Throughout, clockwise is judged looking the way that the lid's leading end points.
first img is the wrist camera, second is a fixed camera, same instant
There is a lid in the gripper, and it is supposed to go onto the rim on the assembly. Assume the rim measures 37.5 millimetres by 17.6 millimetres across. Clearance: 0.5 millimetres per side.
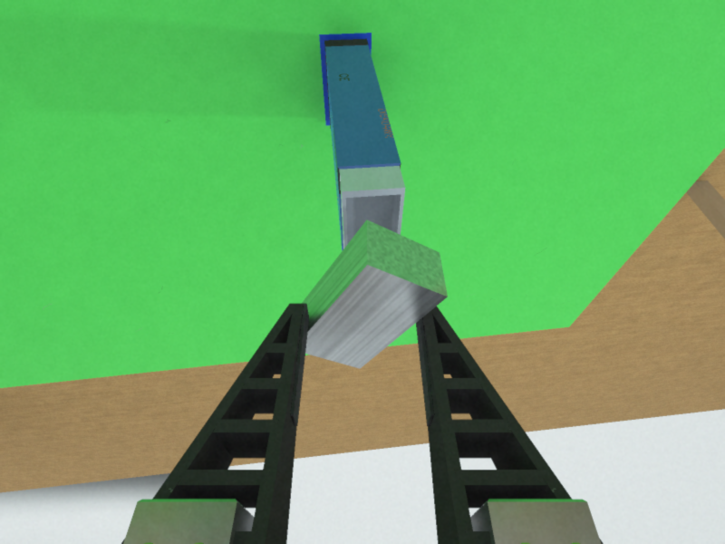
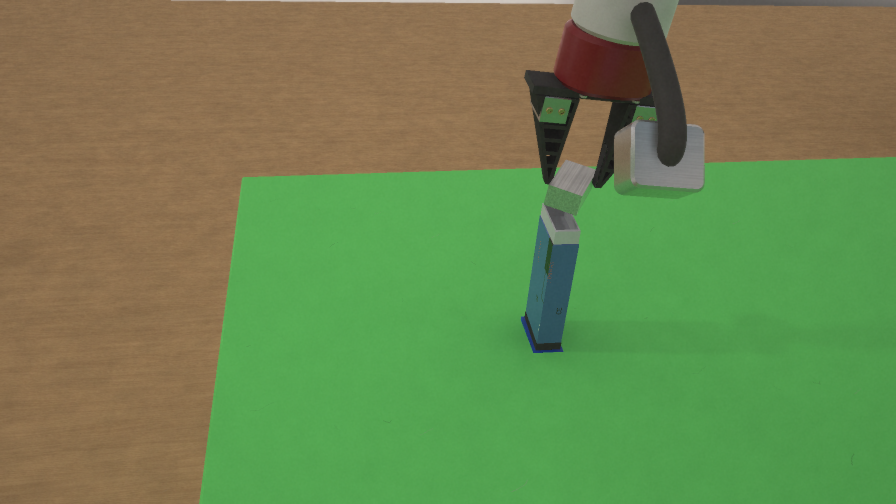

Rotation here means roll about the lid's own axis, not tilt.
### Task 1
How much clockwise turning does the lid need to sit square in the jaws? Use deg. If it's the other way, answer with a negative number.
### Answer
-30
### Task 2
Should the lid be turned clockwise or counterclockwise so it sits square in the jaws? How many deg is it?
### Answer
Counterclockwise, 30 degrees
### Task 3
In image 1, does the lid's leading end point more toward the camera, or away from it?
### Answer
Away
